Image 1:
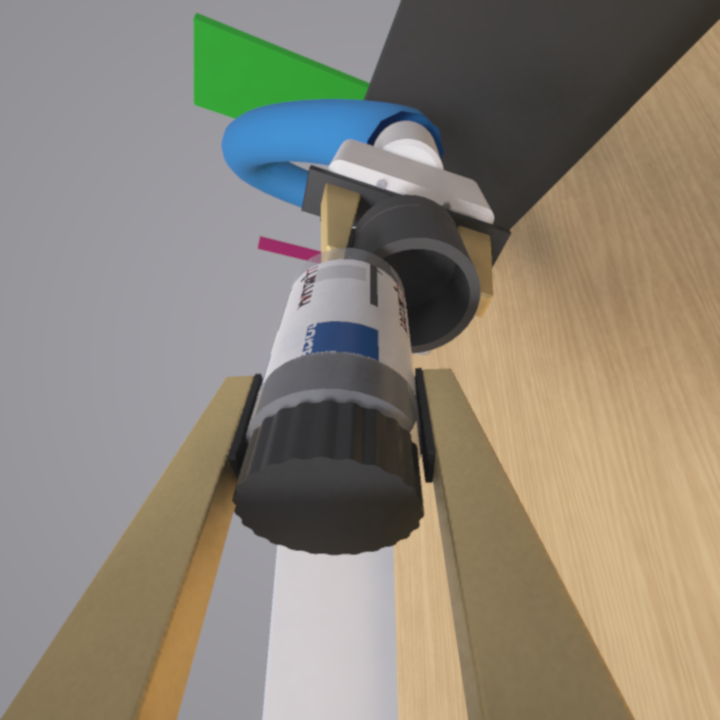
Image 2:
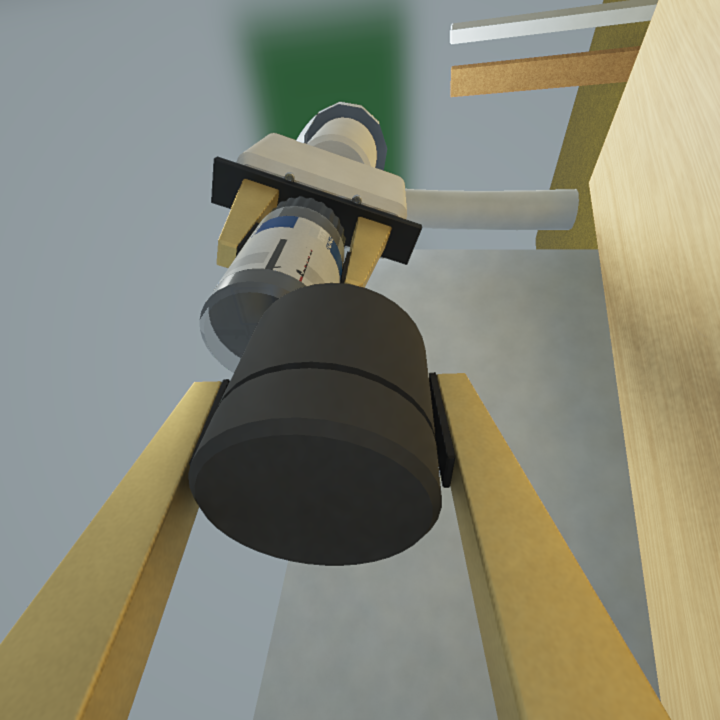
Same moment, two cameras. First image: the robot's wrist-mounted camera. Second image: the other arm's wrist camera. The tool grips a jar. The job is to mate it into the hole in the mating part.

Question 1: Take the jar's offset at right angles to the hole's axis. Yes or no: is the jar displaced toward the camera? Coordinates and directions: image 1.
Yes
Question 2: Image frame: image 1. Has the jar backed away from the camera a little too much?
No
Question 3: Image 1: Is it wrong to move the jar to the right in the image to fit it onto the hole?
No
